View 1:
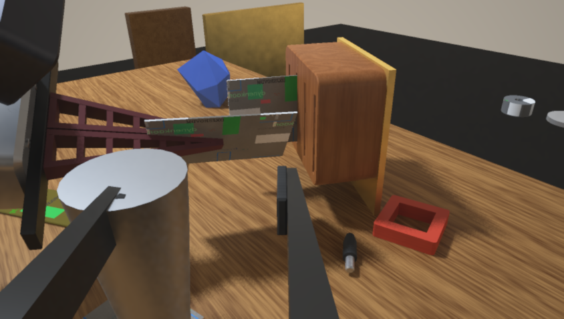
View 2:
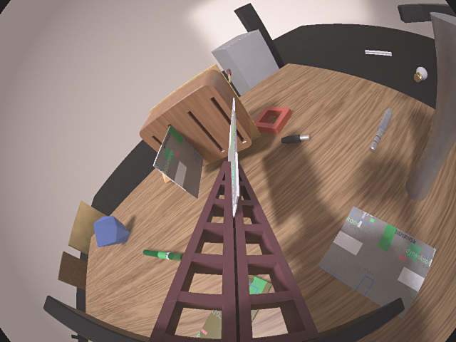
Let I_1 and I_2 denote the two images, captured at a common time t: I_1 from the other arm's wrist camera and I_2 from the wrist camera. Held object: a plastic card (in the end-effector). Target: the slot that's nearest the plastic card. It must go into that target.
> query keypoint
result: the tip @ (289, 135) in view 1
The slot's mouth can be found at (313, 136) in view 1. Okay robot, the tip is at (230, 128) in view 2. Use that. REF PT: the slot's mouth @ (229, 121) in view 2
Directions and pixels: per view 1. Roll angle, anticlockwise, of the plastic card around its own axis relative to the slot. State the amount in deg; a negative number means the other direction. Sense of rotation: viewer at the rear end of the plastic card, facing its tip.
-35
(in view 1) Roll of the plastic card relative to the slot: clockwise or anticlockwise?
clockwise
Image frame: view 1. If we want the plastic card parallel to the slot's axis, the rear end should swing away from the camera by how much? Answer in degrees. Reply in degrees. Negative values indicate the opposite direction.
3
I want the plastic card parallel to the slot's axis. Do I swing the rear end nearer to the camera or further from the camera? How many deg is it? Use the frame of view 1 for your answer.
further, 3 deg
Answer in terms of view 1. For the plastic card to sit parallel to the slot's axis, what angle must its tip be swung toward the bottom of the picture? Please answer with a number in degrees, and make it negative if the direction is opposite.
-2
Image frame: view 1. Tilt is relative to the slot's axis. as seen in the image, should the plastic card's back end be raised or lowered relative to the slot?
it should be lowered.
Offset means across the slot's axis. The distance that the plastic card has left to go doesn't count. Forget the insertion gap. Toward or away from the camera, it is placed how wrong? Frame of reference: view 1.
Too much toward the camera
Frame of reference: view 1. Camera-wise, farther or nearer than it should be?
Nearer
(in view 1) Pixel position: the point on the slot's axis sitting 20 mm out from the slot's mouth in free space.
(284, 139)
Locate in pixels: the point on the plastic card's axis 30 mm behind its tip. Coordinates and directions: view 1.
(243, 139)
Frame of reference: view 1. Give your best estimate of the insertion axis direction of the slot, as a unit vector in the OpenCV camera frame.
[0.98, -0.11, 0.17]
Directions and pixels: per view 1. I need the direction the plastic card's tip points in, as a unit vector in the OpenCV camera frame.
[0.97, -0.08, 0.22]
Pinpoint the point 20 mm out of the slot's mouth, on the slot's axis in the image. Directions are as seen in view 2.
(229, 135)
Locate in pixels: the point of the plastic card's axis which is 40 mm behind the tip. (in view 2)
(231, 161)
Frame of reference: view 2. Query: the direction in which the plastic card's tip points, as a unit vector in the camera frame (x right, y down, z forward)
[0.01, -0.72, 0.69]
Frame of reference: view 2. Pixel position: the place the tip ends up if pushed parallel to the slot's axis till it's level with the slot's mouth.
(230, 117)
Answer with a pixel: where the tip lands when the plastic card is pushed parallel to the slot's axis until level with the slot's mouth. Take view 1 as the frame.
(315, 133)
